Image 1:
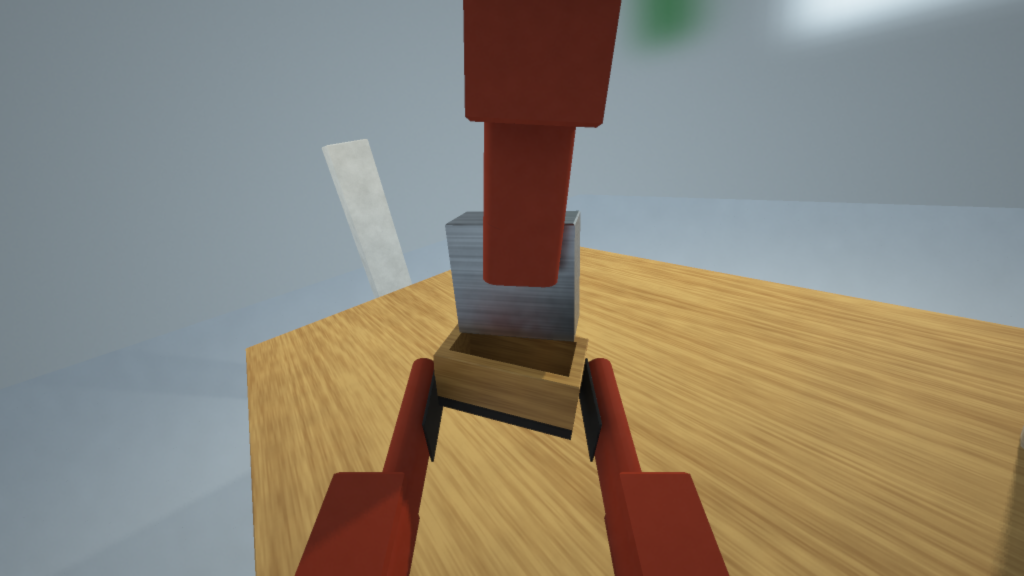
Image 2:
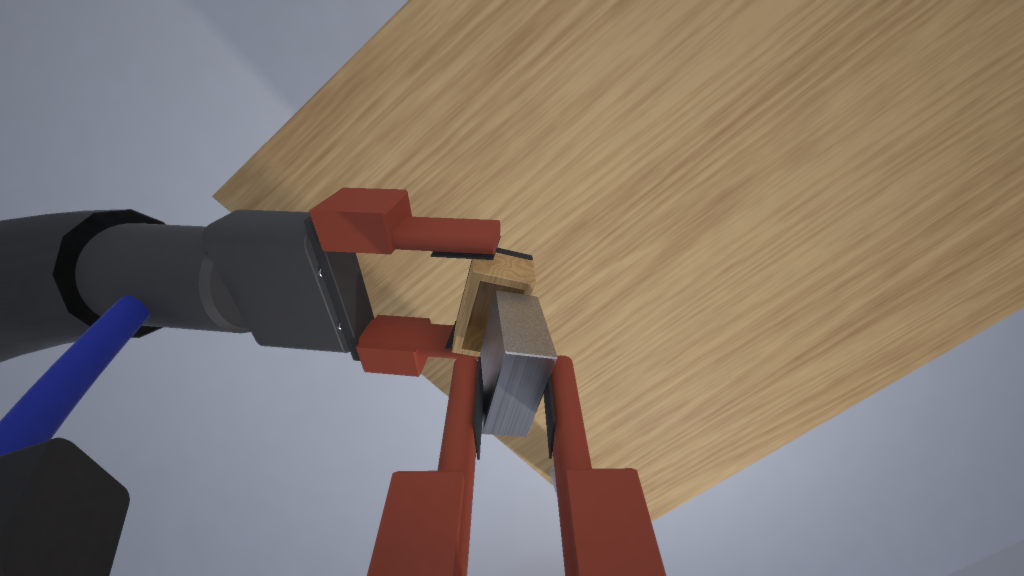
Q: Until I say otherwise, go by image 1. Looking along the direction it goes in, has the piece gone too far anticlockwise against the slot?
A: Yes
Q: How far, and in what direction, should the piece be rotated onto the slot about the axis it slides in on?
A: 2 degrees clockwise
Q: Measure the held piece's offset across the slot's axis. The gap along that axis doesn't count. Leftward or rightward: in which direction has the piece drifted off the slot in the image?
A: Rightward
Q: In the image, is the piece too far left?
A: No
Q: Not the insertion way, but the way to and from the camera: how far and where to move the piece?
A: 7.2 mm closer to the camera
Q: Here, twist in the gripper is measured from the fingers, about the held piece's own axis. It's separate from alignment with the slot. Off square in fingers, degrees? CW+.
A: +14°
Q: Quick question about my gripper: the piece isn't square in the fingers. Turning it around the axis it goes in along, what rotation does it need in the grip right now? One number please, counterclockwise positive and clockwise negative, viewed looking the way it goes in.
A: 14°
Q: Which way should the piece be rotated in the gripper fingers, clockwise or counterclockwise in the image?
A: Counterclockwise
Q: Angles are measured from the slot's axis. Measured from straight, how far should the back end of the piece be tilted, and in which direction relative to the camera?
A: 5°, toward the camera
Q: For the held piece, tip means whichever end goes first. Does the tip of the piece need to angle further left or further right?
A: Further left
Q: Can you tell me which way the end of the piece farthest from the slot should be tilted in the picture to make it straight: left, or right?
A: Right
